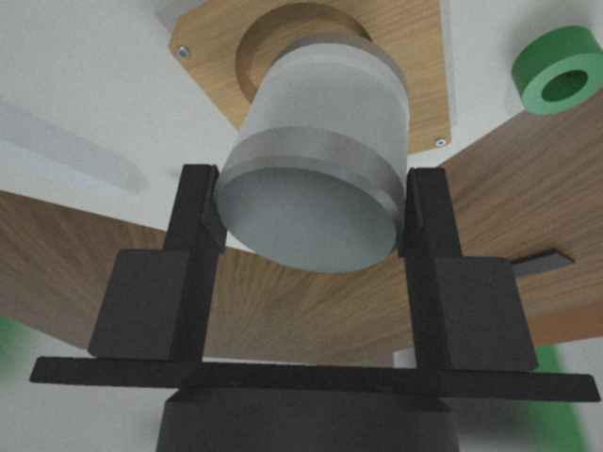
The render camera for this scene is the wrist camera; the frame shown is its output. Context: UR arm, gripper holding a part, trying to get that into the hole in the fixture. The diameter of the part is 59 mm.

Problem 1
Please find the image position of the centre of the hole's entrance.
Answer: (306, 77)
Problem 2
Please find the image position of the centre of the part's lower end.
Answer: (334, 104)
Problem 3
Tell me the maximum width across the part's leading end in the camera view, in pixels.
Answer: 136 px
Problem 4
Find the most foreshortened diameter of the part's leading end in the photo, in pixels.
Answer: 117 px
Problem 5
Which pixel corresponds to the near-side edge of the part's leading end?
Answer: (339, 35)
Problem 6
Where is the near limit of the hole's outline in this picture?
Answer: (303, 2)
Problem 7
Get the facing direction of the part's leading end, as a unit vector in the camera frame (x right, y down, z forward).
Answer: [0.20, -0.82, 0.54]
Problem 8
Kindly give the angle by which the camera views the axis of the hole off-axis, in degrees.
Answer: 37.7°
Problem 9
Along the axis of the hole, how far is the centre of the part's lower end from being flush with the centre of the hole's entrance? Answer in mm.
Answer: 16.3 mm
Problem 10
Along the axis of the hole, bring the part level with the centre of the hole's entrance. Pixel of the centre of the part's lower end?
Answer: (333, 77)
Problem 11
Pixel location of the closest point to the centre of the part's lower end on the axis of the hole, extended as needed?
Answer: (305, 103)
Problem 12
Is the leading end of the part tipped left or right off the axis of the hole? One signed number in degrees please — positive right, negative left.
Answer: 9.7
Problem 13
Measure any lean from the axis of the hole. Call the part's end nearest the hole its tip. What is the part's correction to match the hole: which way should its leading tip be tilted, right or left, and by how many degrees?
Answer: Left, 9.7 degrees
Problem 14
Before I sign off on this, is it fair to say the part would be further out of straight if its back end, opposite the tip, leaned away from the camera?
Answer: No
